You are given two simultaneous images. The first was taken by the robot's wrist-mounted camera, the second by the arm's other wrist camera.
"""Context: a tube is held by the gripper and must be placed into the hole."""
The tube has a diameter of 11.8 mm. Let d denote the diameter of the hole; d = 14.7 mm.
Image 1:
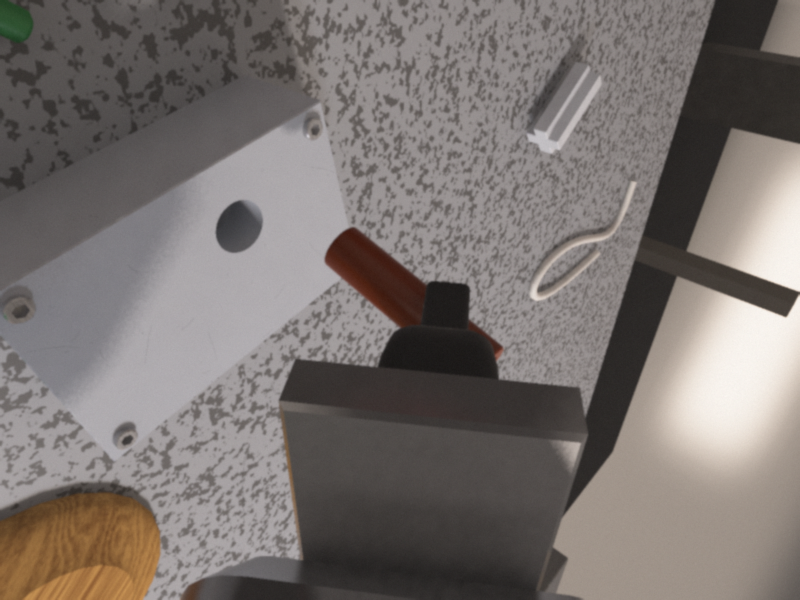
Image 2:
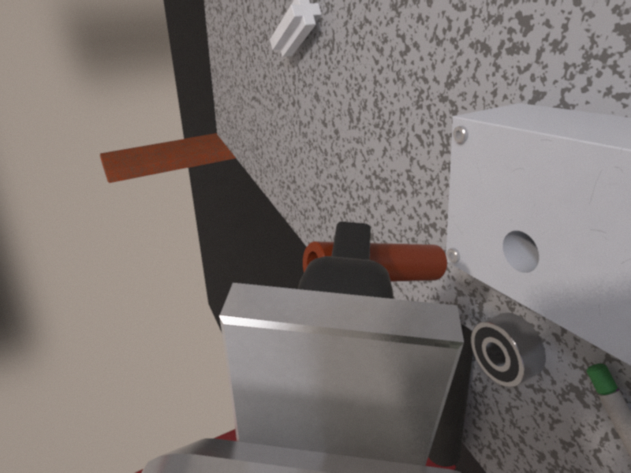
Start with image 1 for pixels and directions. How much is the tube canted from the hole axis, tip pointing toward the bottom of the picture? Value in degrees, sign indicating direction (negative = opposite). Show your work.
Tip at (341, 246)
20 mm back along its center line: (401, 296)
If it were straight, that would be at (403, 278)
The difference has a component of 16.7 px toward the bottom of the picture
At about 4.32 px/mm, that's 16.7 / 4.32 = 3.9 mm
Its tail end leans asin(3.9 / 20) = 11° that way, so its tip points toward the top of the picture
So: -11

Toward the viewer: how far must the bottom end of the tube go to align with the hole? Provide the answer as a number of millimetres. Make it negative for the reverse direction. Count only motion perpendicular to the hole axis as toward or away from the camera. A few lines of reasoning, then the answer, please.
Image 1: tip at (341, 246), hole at (240, 226)
Image 2: tip at (433, 262), hole at (520, 251)
Let g be the gap along the axis, d the offset away from image 1's camera, and s the offset downward in image 1
s ≈ -7.7 mm
In image 1 it looks 23.2 mm out along the axis: 0.66 g + 0.75 d + 0.03 s = 23.2
In image 2 it looks -6.5 mm across the axis (down is positive): -1.0 d + 0.07 s = -6.5
Solving: g = 28.7 mm, d = 6.0 mm
So: 6.0

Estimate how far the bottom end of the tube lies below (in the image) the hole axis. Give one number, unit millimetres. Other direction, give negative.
-7.7

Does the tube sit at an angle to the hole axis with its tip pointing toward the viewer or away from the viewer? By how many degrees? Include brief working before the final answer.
If it were straight, the tube would be seen about 51° from end-on
It's seen about 65° from end-on
Its tail end leans 65 - 51 = 14° away from the viewer, so its tip points toward the viewer
So: toward, 14°

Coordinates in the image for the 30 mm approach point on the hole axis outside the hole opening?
(316, 269)

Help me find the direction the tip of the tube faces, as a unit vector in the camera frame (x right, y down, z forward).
[-0.73, -0.61, 0.30]

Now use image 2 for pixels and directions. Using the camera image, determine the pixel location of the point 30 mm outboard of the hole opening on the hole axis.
(450, 277)

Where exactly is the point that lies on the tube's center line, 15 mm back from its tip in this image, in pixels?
(398, 262)

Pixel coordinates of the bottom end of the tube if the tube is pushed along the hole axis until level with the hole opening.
(497, 240)

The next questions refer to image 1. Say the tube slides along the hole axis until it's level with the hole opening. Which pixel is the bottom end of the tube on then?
(268, 209)

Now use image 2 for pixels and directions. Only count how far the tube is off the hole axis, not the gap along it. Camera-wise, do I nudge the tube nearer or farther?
nearer
